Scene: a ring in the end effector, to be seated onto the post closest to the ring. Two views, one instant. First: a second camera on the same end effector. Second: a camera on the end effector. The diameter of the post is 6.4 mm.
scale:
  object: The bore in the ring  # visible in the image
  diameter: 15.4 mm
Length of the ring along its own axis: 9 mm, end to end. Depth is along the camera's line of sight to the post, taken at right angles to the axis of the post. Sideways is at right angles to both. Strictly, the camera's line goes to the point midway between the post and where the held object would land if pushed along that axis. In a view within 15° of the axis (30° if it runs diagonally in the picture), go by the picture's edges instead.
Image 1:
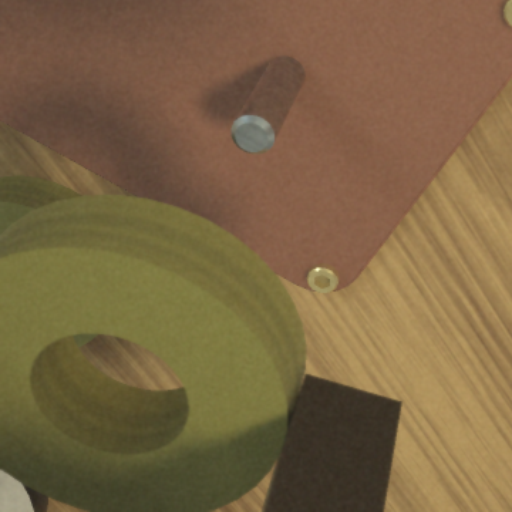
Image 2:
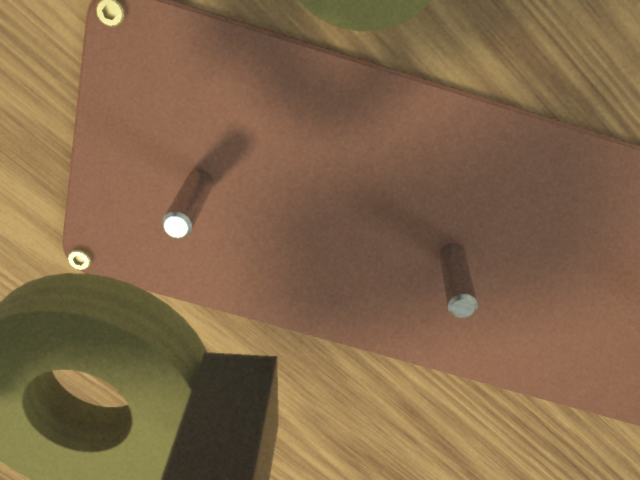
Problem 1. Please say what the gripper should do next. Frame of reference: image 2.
It's lined up and straight, so slide it straight on.
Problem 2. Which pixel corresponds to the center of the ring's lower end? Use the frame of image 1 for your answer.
(143, 334)
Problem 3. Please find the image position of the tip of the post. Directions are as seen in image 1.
(251, 137)
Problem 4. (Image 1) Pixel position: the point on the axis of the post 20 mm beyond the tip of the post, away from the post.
(211, 211)
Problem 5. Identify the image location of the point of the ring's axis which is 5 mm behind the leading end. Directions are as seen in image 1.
(125, 367)
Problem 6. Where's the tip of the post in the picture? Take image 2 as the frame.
(175, 227)
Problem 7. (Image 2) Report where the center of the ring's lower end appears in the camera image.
(100, 368)
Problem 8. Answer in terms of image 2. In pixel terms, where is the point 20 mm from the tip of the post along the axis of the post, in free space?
(147, 280)
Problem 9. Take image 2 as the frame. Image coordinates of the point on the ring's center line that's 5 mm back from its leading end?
(88, 391)
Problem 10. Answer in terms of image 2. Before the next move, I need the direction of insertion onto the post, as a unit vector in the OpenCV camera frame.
[0.07, -0.49, 0.87]
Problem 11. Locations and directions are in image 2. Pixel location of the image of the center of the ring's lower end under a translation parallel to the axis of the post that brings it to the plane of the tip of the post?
(176, 227)
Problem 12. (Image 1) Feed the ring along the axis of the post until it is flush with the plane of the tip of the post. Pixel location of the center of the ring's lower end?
(251, 137)
